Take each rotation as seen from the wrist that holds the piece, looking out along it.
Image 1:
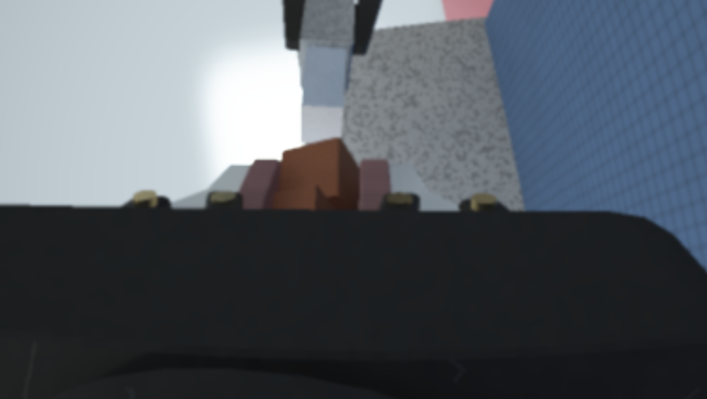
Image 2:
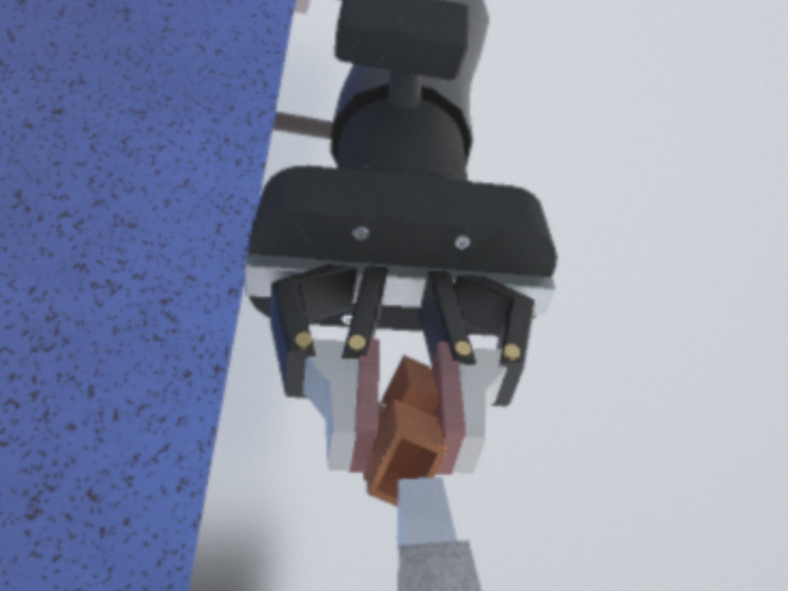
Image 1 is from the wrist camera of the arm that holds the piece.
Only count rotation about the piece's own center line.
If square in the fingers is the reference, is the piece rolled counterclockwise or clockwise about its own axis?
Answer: counterclockwise

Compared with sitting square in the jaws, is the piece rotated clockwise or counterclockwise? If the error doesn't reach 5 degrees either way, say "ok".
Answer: counterclockwise

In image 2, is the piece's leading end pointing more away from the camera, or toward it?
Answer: toward
